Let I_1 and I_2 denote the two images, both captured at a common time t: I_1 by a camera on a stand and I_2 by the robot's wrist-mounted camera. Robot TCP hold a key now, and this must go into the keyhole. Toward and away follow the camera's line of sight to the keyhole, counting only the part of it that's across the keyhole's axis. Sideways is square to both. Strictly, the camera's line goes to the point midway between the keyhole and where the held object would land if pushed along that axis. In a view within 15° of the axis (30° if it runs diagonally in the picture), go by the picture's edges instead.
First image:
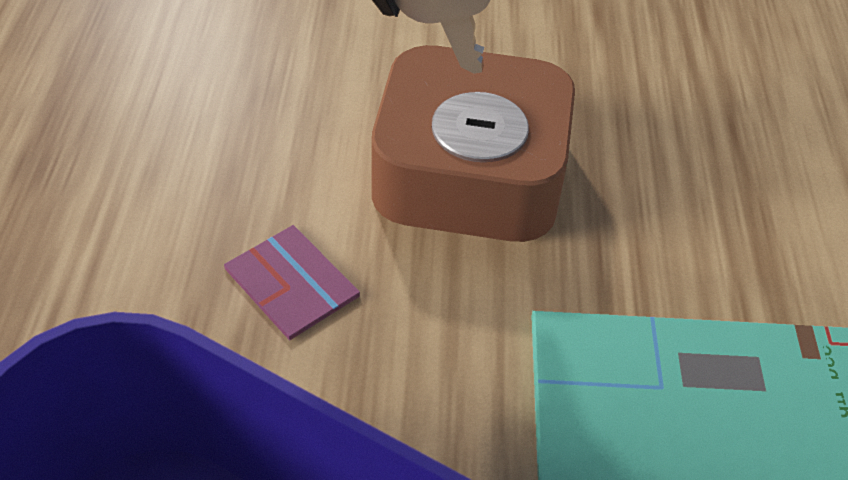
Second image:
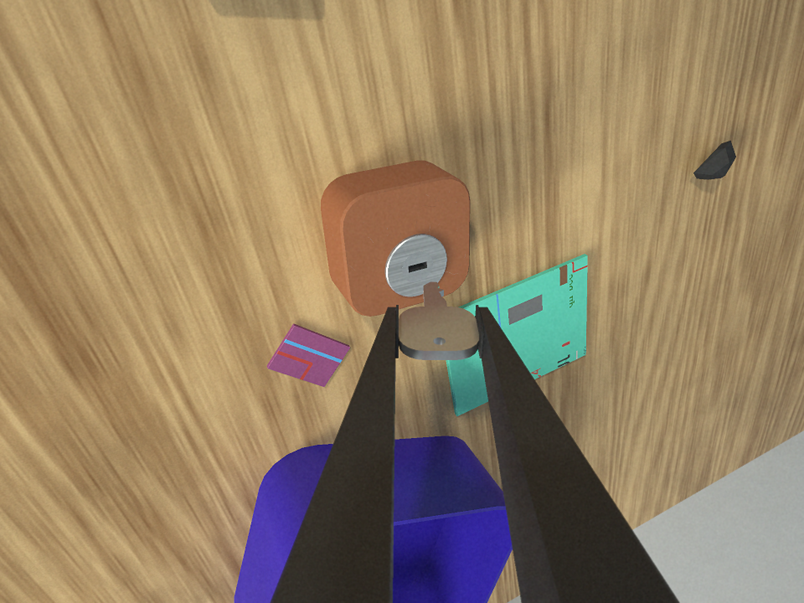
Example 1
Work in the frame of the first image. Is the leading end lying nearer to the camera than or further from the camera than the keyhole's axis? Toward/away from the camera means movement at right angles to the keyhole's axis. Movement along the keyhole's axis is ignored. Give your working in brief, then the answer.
The first image: leading end at (478, 69), keyhole at (480, 123)
The second image: leading end at (433, 284), keyhole at (417, 267)
Let g be the gap along the axis, d the offset away from the first image's camera, and s the offset to the right in the first image
s ≈ -2.1 mm
In the first image it looks 14.6 mm out along the axis: 0.73 g + 0.68 d = 14.6
In the second image it looks 9.1 mm out along the axis: 0.6 g - 0.66 d + 0.46 s = 9.1
Solving: g = 18.5 mm, d = 1.6 mm
Answer: further
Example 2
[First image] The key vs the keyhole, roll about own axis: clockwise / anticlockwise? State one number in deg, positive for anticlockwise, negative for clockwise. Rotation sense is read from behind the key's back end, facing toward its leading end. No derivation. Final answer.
-3
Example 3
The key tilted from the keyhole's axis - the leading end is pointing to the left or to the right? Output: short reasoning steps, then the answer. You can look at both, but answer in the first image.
Leading end at (478, 69)
20 mm back along its center line: (453, 11)
If it were straight, that would be at (485, 10)
The difference has a component of 31.7 px to the left
At about 3.83 px/mm, that's 31.7 / 3.83 = 8.3 mm
Its back end leans asin(8.3 / 20) = 25° that way, so its leading end points to the right
Answer: right
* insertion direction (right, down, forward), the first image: [-0.04, 0.65, 0.76]
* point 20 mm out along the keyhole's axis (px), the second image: (440, 288)
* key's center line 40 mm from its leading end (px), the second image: (439, 345)
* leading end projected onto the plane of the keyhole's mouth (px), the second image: (412, 265)
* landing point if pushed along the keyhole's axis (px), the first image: (473, 119)
